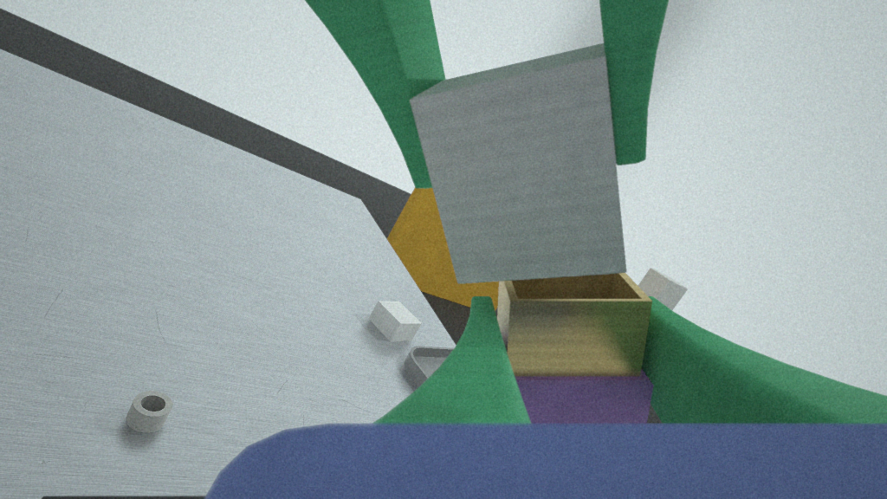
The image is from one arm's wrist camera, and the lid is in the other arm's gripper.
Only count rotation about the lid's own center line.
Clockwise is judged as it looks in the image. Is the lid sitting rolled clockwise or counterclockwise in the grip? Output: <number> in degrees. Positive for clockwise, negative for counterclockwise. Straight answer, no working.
-5
